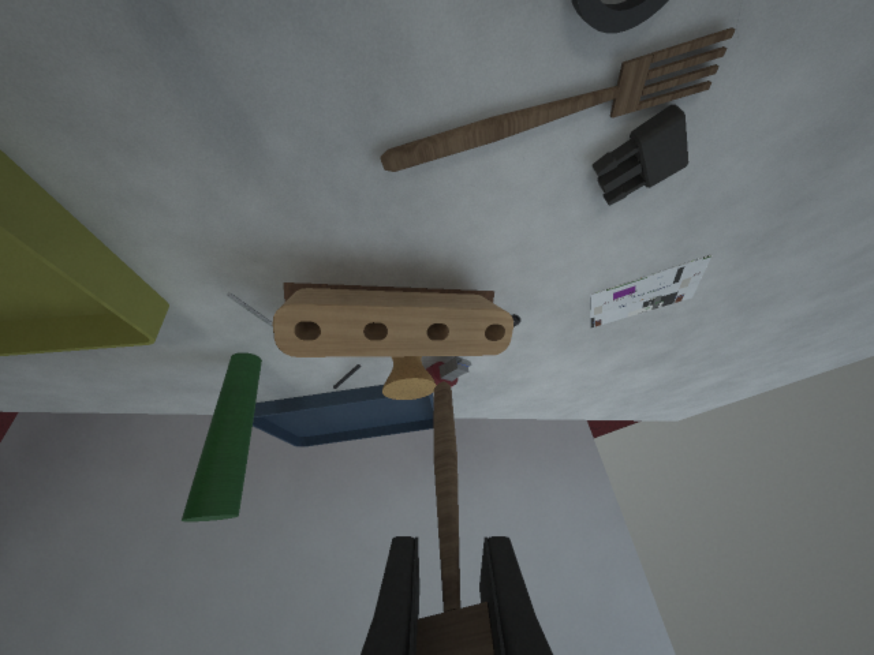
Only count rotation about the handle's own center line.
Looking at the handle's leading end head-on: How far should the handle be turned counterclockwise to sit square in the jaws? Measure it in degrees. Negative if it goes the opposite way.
24.8
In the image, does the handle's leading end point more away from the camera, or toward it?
Away
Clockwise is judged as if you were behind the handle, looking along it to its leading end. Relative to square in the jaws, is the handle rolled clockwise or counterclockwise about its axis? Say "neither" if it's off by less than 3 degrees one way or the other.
Counterclockwise
